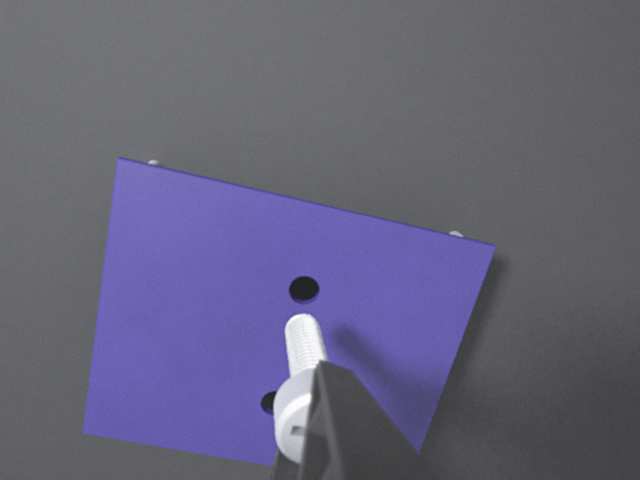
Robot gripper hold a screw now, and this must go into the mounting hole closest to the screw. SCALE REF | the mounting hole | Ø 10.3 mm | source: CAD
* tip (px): [302, 328]
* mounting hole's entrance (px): [304, 290]
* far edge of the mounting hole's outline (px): [304, 304]
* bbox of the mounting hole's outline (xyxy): [288, 275, 319, 304]
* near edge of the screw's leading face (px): [302, 314]
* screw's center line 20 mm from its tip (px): [310, 369]
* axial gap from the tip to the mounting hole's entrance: 23.0 mm

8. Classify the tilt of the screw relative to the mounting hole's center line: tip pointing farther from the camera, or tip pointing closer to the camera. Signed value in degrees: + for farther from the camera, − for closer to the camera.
-2

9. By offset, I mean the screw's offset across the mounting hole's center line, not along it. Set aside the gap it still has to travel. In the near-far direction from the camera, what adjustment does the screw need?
Move it nearer the camera.
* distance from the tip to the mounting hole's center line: 2.2 mm
